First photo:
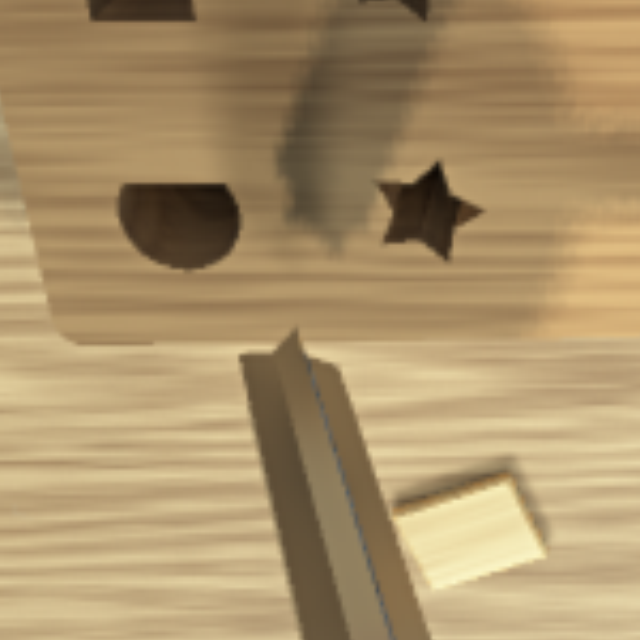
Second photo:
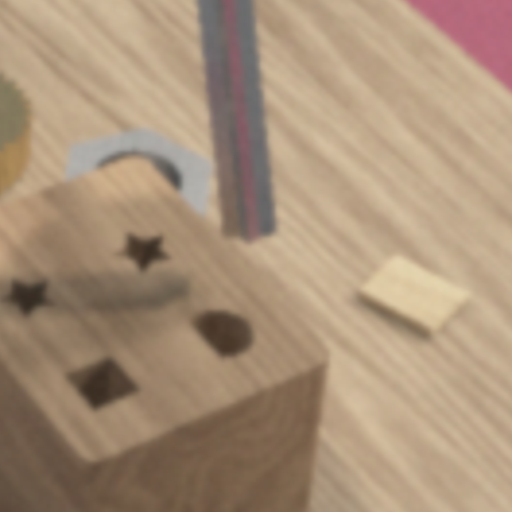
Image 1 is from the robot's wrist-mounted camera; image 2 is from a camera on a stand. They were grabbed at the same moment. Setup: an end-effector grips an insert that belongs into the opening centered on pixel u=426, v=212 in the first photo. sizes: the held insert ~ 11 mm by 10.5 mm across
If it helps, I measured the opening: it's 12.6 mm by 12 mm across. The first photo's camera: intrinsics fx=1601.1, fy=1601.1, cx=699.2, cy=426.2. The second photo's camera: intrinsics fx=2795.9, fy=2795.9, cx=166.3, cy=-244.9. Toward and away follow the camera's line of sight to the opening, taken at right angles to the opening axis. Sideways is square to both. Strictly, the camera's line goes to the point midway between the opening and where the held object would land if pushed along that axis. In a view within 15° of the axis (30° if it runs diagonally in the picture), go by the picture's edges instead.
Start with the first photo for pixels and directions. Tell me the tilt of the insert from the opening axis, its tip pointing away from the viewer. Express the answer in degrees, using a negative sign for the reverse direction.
7.2
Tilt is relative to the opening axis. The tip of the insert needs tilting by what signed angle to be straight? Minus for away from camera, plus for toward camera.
+7.2°
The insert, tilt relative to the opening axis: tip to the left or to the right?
left
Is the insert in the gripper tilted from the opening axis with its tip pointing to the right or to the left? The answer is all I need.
left
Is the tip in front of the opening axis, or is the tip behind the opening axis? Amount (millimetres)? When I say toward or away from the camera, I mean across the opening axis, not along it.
behind, 19.2 mm
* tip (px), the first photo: (285, 373)
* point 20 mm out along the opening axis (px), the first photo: (403, 292)
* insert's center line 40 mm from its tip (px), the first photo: (342, 577)
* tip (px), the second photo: (250, 232)
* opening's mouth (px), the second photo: (143, 250)
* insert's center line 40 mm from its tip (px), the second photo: (230, 46)
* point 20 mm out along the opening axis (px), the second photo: (150, 174)
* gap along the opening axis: 10.7 mm
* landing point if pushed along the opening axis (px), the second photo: (245, 272)
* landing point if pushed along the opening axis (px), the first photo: (303, 328)
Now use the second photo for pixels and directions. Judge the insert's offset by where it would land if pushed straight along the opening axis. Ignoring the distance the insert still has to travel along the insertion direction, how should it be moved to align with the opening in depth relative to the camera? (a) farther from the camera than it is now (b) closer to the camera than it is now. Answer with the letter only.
a
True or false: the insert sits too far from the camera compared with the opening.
False
